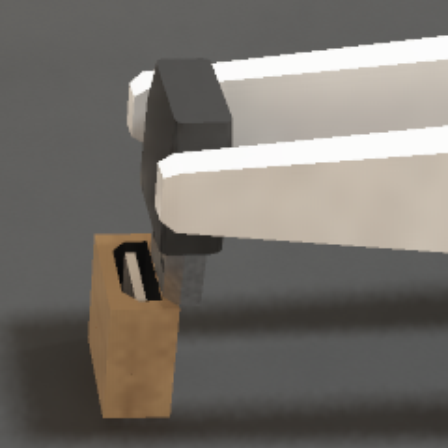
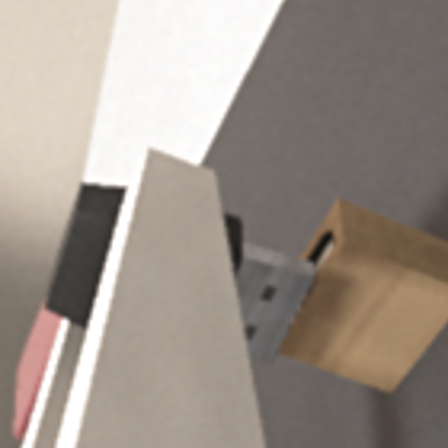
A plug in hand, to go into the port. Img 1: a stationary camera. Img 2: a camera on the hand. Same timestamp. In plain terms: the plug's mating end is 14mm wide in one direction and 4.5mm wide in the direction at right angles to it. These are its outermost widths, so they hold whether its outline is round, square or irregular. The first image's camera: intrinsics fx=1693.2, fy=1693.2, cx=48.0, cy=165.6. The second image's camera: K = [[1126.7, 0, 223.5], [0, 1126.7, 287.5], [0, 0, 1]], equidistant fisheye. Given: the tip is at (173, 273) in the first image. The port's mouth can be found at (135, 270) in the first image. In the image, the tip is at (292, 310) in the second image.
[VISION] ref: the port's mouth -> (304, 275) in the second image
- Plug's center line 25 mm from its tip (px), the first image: (191, 110)
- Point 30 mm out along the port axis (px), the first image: (151, 62)
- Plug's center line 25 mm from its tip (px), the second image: (87, 253)
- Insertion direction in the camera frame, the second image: [0.91, 0.33, 0.26]
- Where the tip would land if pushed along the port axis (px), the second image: (298, 312)
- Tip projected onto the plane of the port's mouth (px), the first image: (172, 278)

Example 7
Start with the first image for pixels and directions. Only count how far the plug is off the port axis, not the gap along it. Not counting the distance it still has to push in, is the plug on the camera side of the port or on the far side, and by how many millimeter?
On the camera side, 1.3 mm.

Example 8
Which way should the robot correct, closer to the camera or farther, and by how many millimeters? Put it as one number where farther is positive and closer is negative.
+1.3 mm

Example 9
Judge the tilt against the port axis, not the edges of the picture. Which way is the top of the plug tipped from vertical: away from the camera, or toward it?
toward

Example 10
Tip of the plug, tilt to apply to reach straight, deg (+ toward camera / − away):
5°

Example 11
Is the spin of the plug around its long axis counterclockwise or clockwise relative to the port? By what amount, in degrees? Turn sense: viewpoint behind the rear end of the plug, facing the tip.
Counterclockwise, 2°

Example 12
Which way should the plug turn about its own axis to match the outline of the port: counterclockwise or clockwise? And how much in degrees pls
Clockwise, 2°
